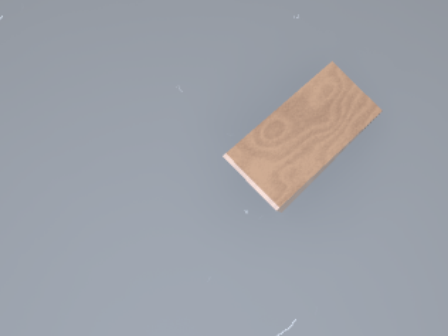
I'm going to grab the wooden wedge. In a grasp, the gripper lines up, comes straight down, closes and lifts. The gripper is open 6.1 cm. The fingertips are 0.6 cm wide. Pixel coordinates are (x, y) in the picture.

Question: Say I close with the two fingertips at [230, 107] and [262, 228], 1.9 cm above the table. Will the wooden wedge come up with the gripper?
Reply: No
